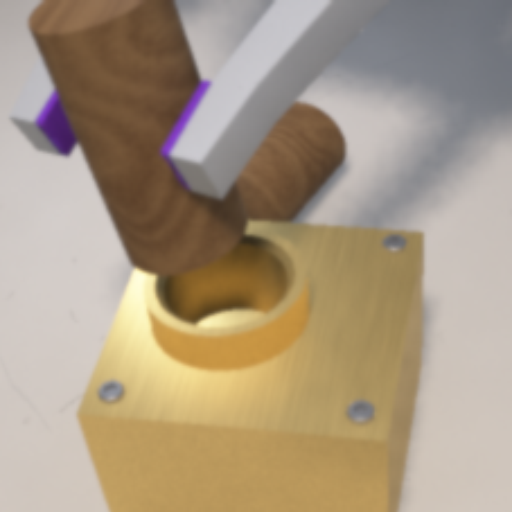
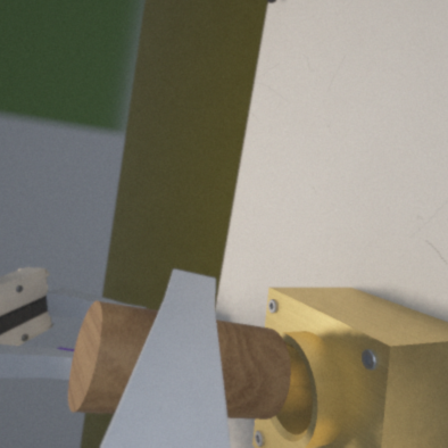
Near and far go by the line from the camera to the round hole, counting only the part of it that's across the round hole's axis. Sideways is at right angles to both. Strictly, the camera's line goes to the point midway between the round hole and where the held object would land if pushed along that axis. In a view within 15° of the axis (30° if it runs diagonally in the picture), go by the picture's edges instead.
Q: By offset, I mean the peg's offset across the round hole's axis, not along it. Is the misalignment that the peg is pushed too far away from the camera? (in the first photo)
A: Yes
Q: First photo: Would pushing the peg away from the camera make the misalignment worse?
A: Yes
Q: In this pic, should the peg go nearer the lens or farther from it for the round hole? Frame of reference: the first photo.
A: Nearer
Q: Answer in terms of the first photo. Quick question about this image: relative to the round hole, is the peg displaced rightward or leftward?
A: It's displaced leftward.
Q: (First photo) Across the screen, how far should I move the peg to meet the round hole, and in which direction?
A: 5.6 mm to the right
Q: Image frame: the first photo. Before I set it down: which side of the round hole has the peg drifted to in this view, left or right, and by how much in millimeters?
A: Left, 5.6 millimeters
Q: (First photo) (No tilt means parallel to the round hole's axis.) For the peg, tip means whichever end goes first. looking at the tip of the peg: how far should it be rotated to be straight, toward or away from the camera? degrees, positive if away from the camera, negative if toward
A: +5°
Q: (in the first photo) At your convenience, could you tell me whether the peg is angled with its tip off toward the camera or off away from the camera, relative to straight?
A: Toward
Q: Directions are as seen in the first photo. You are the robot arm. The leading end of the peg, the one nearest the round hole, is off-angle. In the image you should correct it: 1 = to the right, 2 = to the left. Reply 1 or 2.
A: 2
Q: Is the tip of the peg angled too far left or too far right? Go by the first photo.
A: Too far right
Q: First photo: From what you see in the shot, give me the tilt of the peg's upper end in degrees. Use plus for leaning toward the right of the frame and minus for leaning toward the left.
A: -9°
